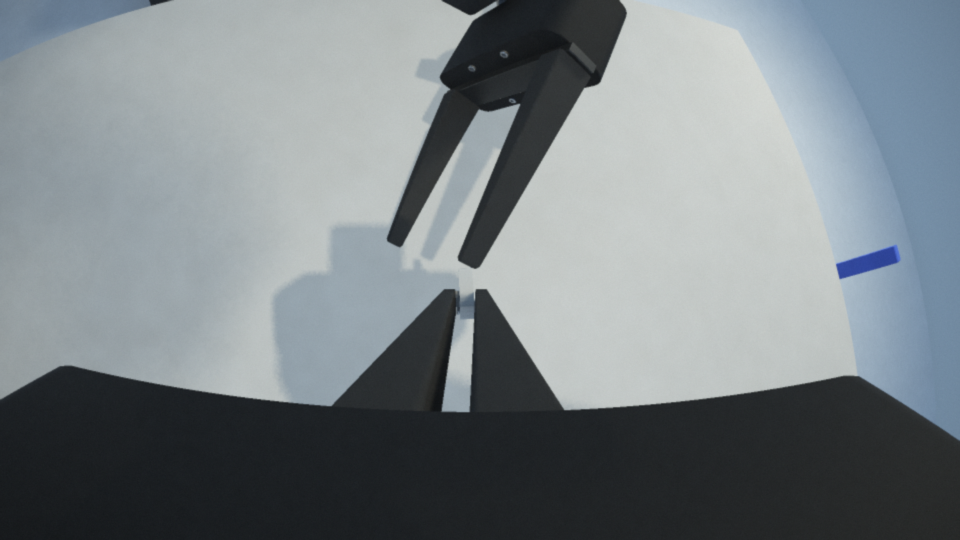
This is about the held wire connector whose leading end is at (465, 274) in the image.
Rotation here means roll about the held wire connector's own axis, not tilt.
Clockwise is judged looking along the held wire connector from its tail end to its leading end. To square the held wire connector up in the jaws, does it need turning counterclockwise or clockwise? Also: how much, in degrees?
Counterclockwise, 2 degrees
